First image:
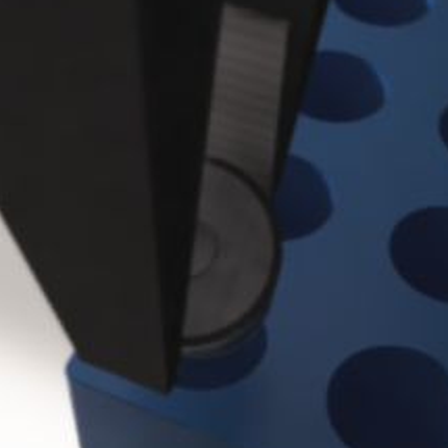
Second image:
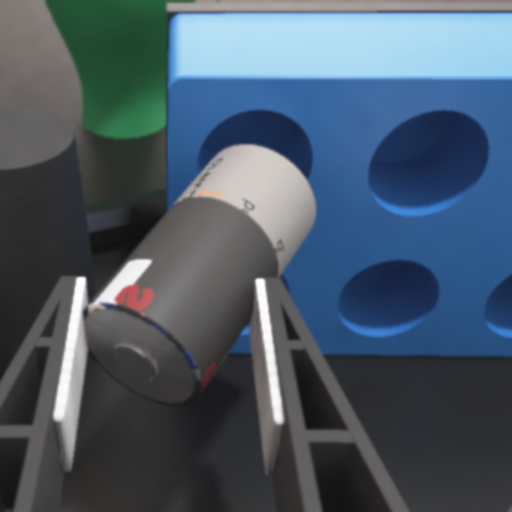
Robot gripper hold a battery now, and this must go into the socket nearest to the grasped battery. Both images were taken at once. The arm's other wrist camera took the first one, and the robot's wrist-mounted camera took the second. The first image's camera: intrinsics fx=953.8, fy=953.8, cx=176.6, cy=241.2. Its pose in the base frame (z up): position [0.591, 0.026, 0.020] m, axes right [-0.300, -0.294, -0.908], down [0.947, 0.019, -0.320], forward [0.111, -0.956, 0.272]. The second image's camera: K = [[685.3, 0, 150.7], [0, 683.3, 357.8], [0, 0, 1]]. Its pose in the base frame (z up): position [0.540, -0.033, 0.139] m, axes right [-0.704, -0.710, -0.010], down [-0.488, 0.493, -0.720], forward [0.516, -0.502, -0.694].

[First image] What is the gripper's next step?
Tilt the battery's tail end 3° right and 31° to the far side, pivoting on its tip. Then guide it straight in.

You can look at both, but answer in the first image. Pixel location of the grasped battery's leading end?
(201, 287)

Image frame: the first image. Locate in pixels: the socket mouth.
(200, 331)

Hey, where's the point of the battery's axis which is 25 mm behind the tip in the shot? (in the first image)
(194, 270)

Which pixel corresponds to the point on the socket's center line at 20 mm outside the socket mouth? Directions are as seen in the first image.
(202, 267)

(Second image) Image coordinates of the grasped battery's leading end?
(259, 197)

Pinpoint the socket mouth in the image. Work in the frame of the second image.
(254, 165)

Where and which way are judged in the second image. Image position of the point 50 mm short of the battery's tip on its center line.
(137, 358)

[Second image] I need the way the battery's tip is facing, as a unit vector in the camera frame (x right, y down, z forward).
[0.52, -0.70, 0.50]

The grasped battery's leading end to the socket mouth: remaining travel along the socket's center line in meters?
0.014 m

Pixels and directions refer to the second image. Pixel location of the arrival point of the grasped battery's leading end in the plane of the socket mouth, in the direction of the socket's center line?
(254, 165)

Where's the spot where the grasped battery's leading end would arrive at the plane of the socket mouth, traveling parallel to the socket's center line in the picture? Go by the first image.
(200, 331)

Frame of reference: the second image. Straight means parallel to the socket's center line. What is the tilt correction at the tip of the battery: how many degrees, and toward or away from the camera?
2° away from the camera

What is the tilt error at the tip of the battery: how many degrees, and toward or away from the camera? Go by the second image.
2° toward the camera
